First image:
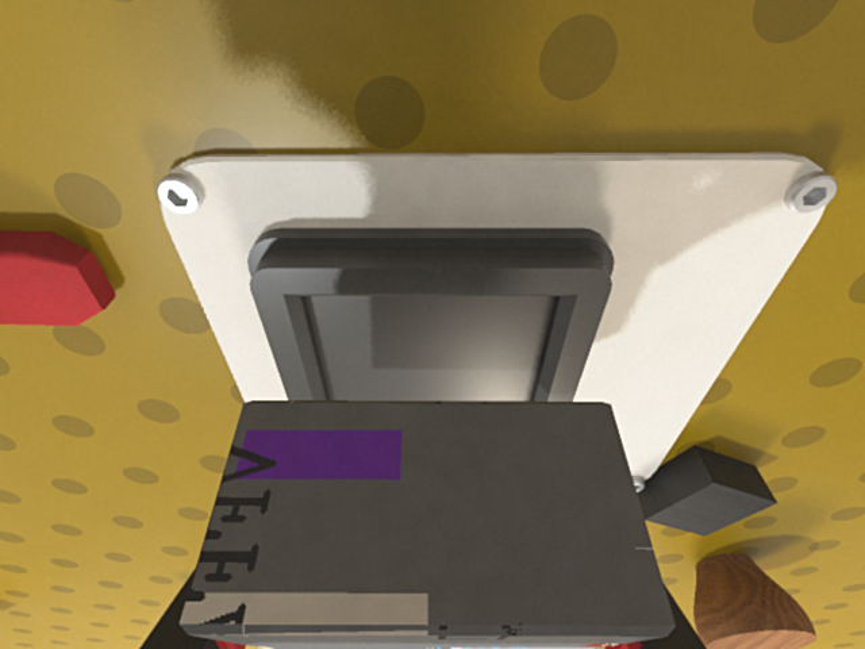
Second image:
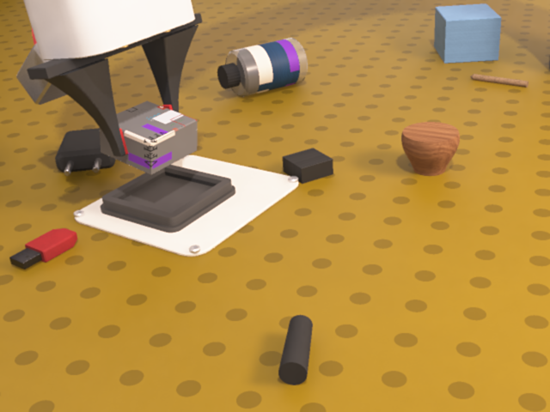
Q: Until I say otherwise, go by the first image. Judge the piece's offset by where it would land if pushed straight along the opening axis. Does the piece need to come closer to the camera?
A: No.
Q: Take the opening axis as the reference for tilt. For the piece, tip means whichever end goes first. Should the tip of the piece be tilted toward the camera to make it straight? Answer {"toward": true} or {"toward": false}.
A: {"toward": false}
